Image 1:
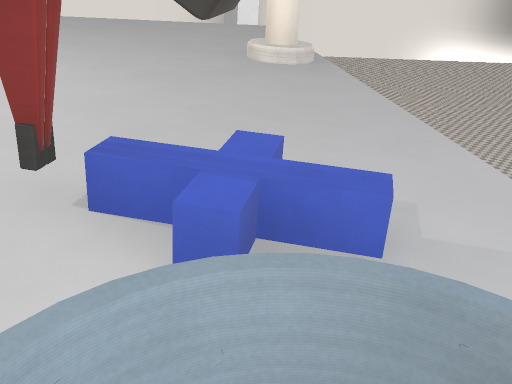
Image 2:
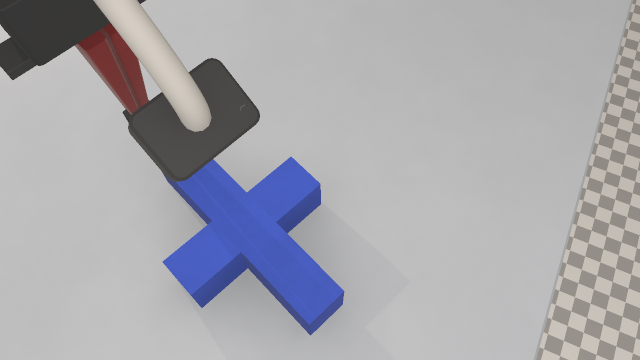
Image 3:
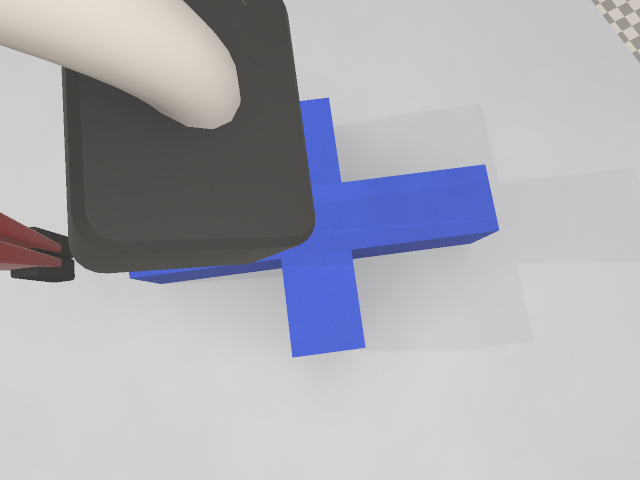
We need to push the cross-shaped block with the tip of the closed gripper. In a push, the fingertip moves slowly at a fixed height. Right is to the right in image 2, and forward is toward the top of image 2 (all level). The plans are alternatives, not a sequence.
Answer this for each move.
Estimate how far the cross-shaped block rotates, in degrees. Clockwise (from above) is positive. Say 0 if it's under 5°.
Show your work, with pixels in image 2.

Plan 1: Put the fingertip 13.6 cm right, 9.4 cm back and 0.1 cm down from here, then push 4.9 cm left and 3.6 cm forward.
Center of mass: (247, 230)
Path: (348, 257) to (270, 204)
Looking along the push, its line passes 2.3 cm right of the center of mass.
Pushing on the right turns it counterclockwise.
Answer: -18

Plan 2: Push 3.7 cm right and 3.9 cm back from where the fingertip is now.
Center of mass: (247, 230)
Path: (147, 127) to (195, 176)
The line of the push goes through the center of mass.
That leaves almost no lever to turn it.
Answer: 0
